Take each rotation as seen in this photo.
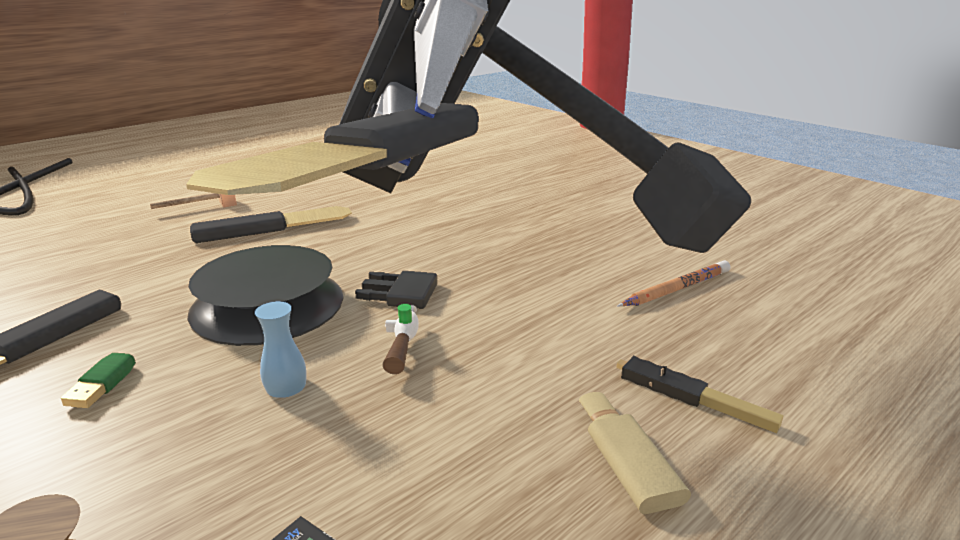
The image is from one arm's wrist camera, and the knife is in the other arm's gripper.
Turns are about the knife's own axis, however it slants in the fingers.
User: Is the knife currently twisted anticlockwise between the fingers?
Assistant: Yes
